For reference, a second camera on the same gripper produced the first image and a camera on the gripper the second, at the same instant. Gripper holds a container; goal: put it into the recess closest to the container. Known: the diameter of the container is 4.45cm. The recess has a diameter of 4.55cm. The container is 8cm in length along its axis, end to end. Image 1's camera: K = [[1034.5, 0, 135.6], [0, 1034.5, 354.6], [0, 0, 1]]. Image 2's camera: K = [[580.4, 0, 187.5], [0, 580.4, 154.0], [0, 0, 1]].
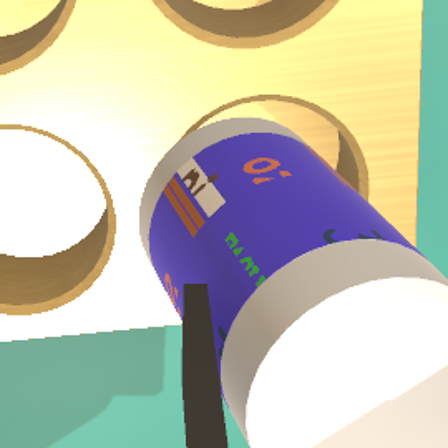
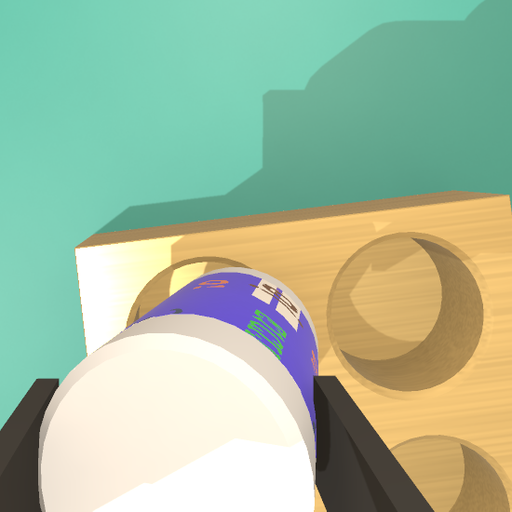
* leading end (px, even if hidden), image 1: (229, 207)
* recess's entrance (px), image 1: (263, 198)
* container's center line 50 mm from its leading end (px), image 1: (309, 313)
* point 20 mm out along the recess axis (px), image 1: (273, 233)
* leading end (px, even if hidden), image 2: (238, 344)
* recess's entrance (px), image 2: (208, 340)
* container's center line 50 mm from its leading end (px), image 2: (203, 410)
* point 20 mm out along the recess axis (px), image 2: (211, 363)
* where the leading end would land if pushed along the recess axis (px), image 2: (237, 339)
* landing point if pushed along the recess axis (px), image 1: (228, 199)

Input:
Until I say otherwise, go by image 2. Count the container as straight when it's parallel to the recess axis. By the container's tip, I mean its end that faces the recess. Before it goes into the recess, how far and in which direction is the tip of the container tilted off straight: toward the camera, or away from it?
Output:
5° away from the camera

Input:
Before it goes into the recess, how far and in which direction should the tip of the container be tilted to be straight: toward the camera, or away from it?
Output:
5° toward the camera

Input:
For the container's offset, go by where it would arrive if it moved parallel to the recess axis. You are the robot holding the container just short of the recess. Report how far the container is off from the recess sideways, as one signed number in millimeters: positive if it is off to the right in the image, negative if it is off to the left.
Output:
+8.2 mm

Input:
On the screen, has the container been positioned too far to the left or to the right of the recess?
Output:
It has been positioned too far to the right.

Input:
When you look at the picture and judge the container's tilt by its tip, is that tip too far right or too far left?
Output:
The tip is too far right.

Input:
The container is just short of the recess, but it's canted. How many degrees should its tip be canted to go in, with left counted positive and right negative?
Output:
+13°
